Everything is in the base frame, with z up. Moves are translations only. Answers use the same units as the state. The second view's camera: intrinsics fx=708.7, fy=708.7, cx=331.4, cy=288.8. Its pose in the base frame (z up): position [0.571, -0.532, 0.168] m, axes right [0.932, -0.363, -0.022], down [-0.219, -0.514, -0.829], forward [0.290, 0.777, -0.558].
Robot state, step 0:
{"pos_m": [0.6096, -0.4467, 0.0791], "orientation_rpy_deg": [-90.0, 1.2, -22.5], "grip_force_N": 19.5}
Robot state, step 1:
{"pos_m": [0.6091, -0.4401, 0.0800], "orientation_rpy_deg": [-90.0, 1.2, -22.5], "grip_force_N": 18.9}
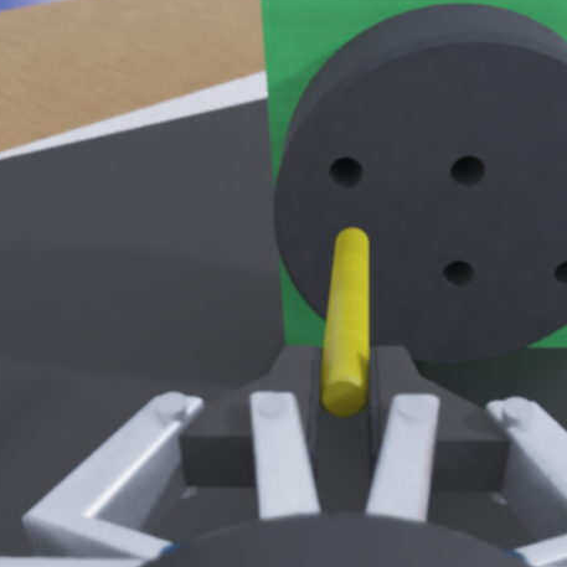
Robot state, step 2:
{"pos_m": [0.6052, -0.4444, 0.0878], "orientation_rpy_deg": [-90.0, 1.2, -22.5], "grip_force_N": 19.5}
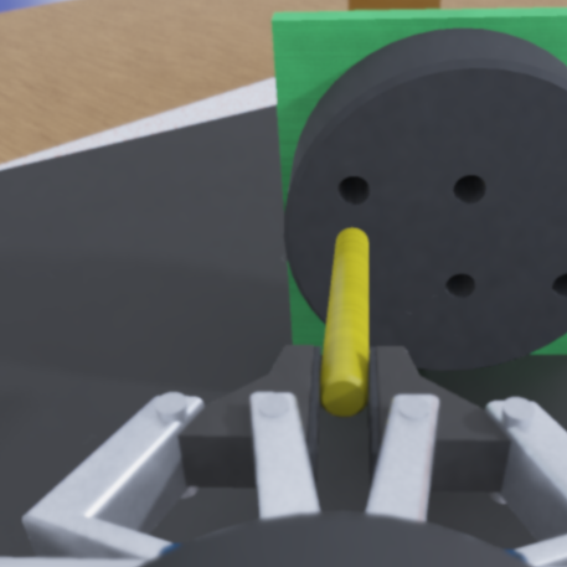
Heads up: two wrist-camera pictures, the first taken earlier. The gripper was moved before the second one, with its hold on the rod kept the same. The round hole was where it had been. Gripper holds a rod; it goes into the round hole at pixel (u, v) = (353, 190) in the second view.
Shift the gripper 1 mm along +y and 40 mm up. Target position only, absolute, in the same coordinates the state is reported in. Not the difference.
[0.6052, -0.4434, 0.1278]
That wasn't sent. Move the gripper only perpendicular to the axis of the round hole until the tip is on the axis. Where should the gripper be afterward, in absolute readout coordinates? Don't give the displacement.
[0.6056, -0.4446, 0.0940]
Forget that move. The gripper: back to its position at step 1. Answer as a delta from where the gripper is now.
[0.0039, 0.0043, -0.0078]
